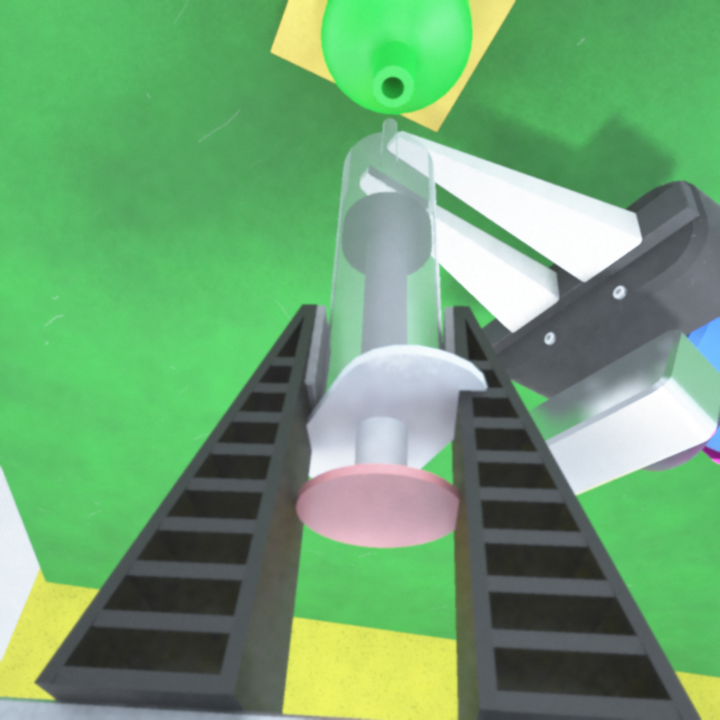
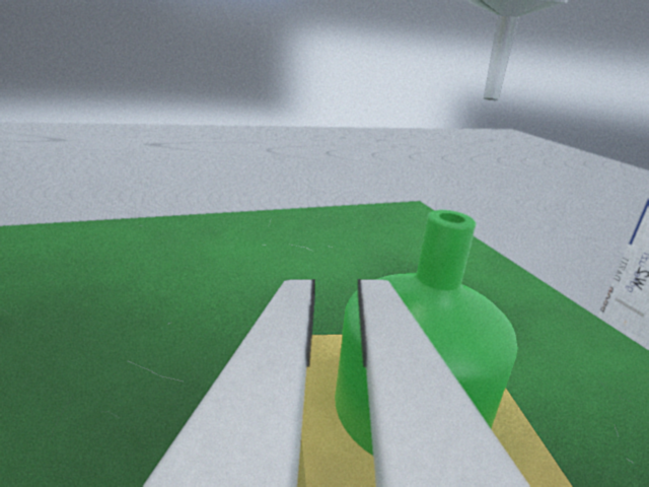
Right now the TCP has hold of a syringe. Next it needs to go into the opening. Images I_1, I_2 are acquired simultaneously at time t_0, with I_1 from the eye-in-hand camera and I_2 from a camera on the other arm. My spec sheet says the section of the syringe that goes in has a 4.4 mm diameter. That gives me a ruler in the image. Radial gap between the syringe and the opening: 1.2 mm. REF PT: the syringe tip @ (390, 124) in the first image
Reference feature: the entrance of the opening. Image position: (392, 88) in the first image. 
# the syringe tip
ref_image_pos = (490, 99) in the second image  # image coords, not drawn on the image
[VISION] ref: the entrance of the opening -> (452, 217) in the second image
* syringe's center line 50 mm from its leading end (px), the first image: (386, 258)
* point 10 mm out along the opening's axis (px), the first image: (391, 104)
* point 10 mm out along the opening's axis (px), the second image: (460, 180)
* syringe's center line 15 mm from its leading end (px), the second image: (506, 27)
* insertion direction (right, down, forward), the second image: [-0.09, 0.90, 0.43]
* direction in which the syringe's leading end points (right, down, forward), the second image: [-0.05, 0.87, 0.48]
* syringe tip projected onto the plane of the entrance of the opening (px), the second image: (463, 215)
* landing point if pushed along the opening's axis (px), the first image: (393, 73)
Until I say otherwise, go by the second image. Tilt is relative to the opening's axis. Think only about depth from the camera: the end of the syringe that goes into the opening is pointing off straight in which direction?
Away from the camera
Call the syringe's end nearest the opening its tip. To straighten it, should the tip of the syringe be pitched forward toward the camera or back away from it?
The tip should be pitched forward toward the camera.
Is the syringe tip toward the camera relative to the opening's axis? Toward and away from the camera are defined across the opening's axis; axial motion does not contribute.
no
